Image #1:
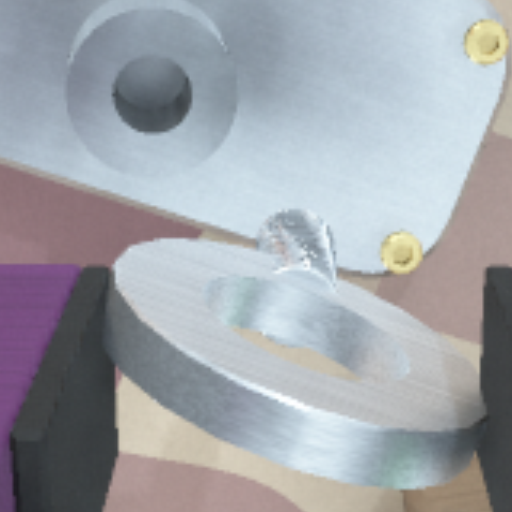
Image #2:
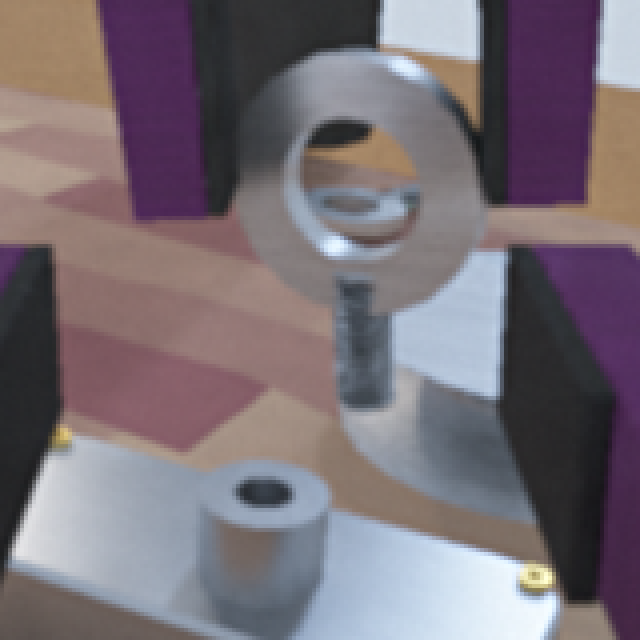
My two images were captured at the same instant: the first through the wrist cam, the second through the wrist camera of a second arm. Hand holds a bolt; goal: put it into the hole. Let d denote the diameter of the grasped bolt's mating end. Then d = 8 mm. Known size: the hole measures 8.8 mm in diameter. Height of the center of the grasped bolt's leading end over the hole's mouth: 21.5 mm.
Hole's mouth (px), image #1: [152, 94]
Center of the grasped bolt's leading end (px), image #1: [294, 244]
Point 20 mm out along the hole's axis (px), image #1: [158, 136]
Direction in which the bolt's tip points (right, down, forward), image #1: [-0.01, -0.34, 0.94]
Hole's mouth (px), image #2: [264, 492]
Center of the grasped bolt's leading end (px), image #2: [365, 400]
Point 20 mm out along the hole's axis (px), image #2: [271, 367]
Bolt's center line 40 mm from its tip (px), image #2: [354, 99]
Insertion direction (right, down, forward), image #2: [-0.06, 0.93, 0.36]
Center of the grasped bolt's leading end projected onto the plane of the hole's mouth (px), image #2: [353, 542]
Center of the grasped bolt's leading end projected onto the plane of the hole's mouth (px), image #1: [272, 188]
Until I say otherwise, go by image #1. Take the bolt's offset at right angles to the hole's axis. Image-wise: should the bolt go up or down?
Up
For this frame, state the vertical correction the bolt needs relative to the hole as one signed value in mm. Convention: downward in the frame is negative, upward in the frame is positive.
+11 mm
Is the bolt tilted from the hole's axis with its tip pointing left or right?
Right
